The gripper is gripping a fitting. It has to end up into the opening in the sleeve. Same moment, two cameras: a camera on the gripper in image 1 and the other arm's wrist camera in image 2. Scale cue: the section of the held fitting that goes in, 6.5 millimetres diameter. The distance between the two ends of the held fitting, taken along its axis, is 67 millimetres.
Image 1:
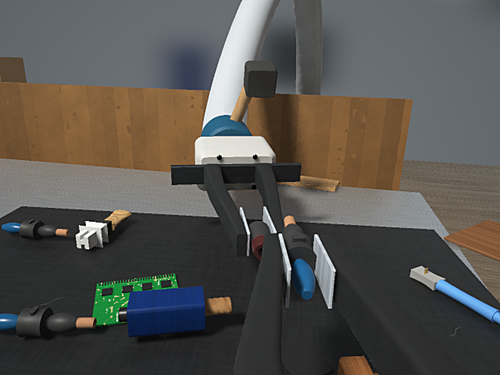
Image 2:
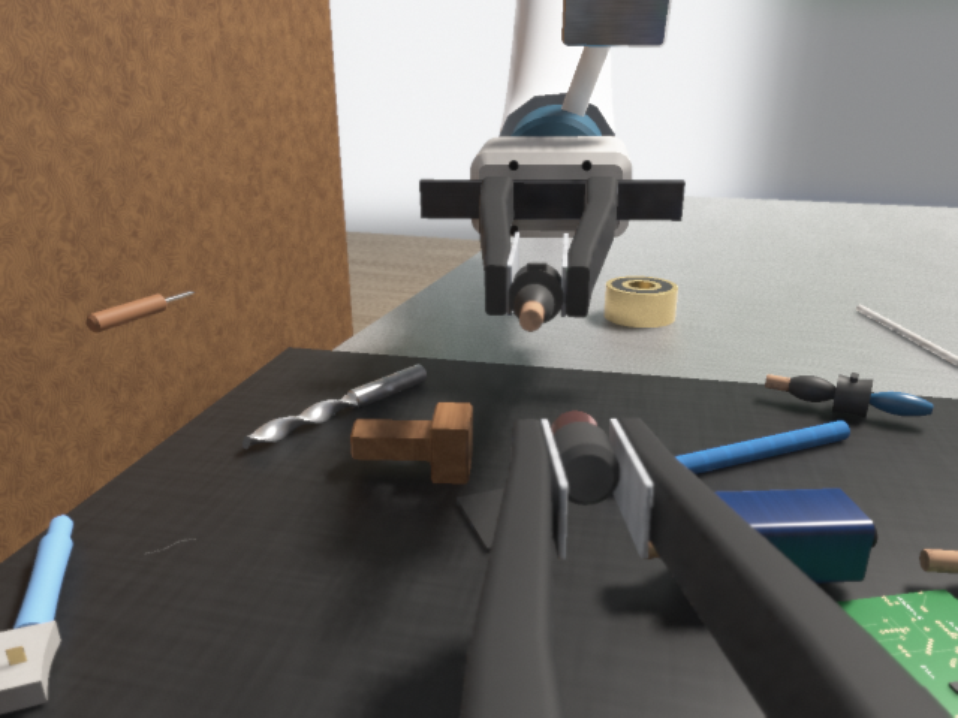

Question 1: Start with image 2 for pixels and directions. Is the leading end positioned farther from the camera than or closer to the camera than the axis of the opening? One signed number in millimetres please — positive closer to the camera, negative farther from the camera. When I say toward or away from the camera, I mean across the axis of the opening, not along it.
+30.4

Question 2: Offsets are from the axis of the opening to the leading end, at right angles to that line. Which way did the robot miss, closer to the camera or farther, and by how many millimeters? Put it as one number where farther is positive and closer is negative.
-30.4 mm

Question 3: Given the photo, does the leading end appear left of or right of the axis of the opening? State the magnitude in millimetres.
3.1 mm left

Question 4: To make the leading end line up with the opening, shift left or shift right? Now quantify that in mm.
3.1 mm right

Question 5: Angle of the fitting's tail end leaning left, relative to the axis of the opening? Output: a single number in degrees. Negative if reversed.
-6.3

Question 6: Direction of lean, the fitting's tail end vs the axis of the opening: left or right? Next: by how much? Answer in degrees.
6.3° right
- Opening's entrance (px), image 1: (263, 252)
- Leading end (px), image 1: (289, 220)
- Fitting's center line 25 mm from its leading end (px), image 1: (294, 242)
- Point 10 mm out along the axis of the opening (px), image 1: (266, 261)
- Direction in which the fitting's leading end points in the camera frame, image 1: [-0.01, -0.38, 0.92]
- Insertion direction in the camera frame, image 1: [-0.12, -0.40, 0.91]
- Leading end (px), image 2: (530, 320)
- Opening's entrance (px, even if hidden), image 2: (574, 432)
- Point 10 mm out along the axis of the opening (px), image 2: (570, 419)
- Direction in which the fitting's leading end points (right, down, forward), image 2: [-0.12, 0.30, -0.95]
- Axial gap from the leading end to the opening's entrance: 11.7 mm
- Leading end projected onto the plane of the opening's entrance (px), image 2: (533, 331)
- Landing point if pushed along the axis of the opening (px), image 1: (285, 211)

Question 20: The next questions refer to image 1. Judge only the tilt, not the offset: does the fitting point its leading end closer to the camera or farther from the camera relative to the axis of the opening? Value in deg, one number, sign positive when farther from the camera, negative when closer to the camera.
+3.1

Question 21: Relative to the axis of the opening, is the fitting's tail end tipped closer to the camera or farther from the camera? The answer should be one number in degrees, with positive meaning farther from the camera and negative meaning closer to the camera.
-3.1
